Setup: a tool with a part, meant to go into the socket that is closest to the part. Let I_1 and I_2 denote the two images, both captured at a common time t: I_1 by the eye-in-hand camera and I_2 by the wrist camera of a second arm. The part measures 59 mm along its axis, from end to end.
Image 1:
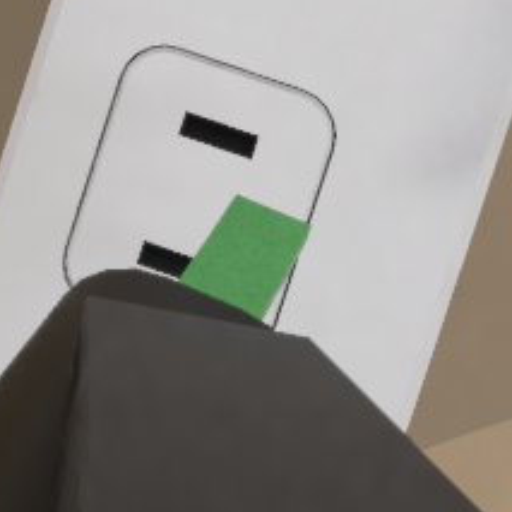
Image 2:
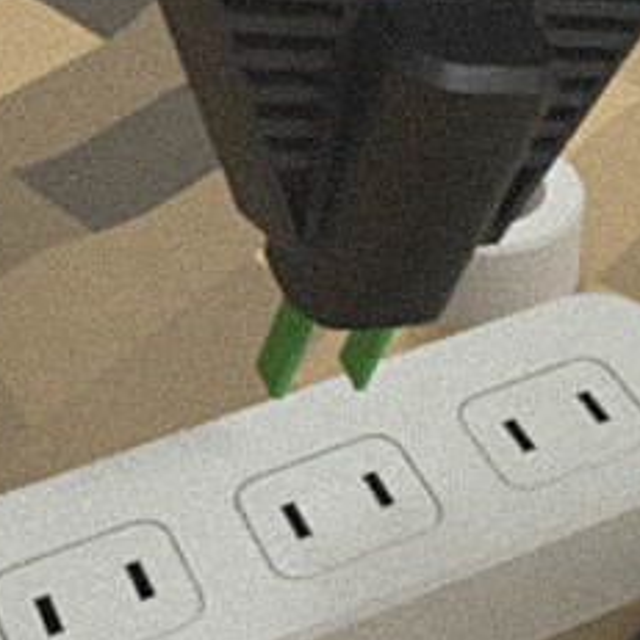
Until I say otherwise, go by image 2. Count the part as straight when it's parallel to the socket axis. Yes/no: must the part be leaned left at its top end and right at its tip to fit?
yes

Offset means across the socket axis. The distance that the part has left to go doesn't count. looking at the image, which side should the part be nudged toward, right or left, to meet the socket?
right

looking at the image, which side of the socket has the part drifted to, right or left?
left

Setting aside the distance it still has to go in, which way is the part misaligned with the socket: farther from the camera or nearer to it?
Farther

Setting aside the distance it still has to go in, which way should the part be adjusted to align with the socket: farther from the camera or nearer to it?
Nearer
